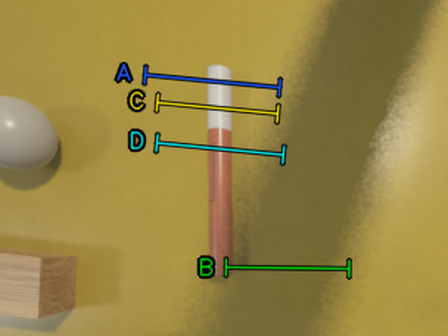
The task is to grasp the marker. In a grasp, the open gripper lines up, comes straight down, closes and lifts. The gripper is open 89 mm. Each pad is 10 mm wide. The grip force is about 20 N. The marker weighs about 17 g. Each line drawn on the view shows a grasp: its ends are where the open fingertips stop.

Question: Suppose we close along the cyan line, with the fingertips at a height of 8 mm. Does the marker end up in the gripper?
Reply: Yes.
